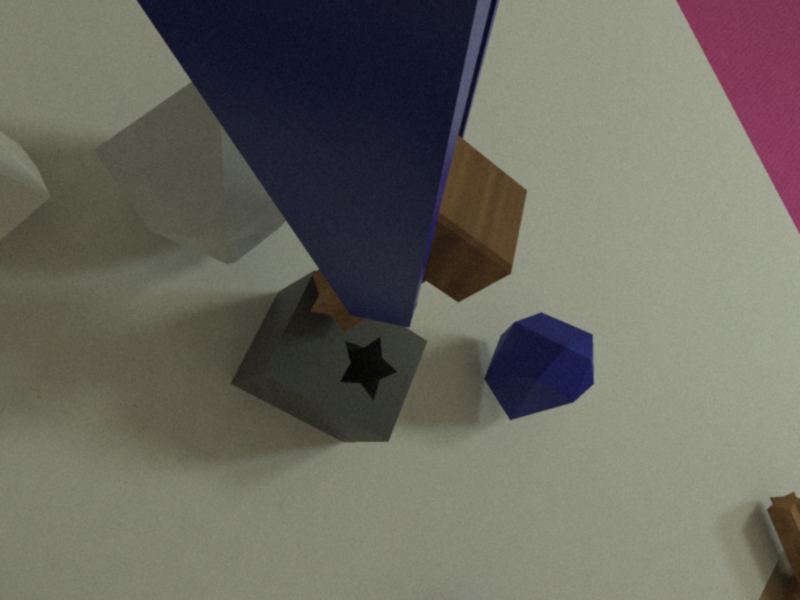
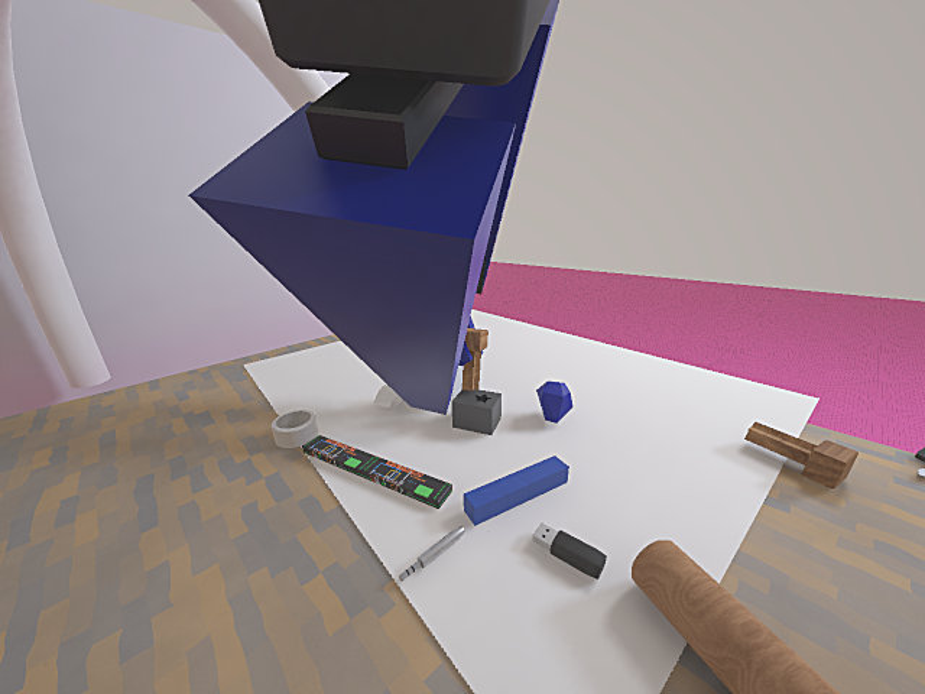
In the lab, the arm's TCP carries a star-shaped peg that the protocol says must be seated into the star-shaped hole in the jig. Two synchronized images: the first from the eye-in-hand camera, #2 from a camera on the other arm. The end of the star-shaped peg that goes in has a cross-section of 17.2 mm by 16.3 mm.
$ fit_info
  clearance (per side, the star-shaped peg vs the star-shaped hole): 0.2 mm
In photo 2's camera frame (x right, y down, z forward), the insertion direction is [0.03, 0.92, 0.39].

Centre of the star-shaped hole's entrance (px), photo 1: [367, 366]
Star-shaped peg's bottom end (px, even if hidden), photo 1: [335, 300]
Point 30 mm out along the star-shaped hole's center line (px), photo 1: [428, 352]
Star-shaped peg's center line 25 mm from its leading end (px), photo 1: [388, 262]
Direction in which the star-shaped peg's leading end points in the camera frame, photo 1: [-0.57, 0.35, 0.74]
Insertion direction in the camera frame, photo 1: [-0.51, 0.19, 0.84]
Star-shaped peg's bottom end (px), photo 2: [469, 389]
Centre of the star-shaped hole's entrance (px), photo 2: [482, 398]
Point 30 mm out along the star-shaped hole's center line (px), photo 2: [482, 368]
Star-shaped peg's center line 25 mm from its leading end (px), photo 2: [471, 364]
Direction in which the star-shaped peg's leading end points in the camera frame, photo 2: [-0.05, 0.98, 0.22]
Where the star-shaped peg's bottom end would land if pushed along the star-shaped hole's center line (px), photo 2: [469, 390]
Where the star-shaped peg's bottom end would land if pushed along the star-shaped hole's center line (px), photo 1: [332, 301]
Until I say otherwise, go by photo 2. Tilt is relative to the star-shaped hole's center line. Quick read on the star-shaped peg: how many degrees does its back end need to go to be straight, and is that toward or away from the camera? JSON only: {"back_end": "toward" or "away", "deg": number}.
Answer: {"back_end": "toward", "deg": 11}
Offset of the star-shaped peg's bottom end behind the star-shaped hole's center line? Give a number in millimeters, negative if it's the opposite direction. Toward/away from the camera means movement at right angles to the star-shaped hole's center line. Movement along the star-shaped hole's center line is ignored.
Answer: +15.6
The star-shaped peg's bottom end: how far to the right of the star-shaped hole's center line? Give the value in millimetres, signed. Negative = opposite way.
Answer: -12.0
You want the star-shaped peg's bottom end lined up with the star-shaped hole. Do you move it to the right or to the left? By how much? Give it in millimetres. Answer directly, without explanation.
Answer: 12.0 mm right
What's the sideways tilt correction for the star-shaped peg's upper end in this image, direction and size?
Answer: Left, 4°
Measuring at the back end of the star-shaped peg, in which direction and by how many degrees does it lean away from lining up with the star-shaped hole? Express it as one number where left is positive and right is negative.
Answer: -4°
